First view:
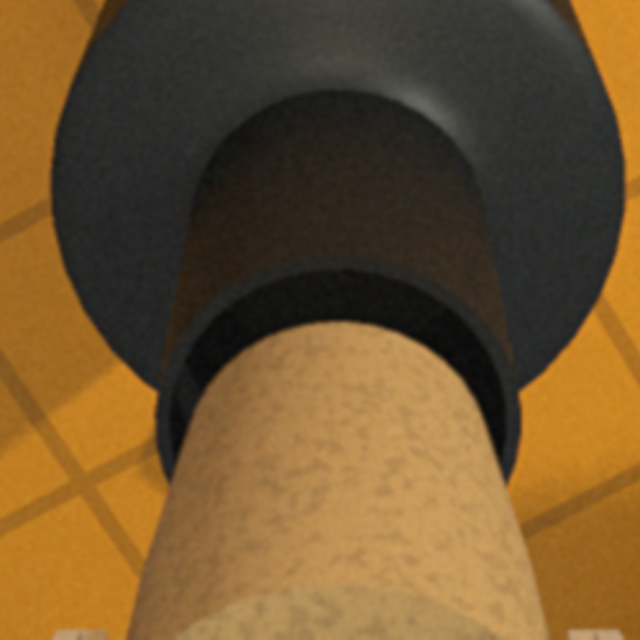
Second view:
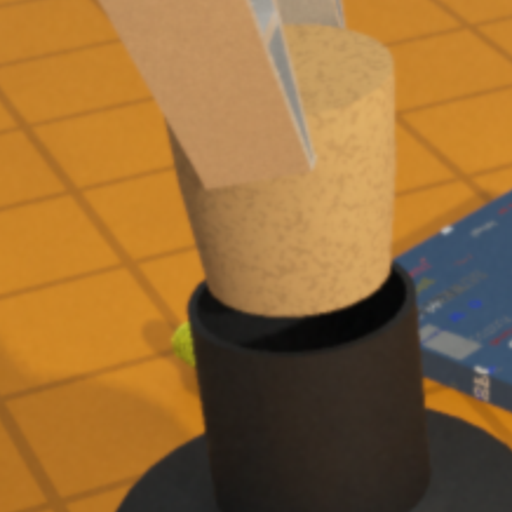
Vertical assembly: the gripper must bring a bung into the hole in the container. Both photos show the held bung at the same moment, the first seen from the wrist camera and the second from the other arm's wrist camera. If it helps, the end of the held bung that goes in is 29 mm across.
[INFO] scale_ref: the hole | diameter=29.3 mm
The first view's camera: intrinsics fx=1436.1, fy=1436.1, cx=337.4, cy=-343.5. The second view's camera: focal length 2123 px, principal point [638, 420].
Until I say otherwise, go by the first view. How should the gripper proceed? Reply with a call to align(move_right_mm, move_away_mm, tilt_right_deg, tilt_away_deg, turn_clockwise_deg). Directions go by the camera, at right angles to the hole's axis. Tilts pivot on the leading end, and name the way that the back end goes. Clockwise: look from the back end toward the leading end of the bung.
align(0.1, 0.0, 0, 0, 0)
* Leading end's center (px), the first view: [337, 461]
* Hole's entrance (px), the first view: [338, 424]
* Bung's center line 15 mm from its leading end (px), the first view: [337, 606]
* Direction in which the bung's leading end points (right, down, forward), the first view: [0.00, -0.16, 0.99]
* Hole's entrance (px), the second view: [302, 298]
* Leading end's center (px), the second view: [298, 270]
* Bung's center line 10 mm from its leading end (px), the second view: [291, 206]
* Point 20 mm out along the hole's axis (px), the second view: [287, 169]
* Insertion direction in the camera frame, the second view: [0.01, 0.84, 0.55]
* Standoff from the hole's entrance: 4.4 mm
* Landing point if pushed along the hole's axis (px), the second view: [302, 297]
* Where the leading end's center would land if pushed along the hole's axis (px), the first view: [337, 425]
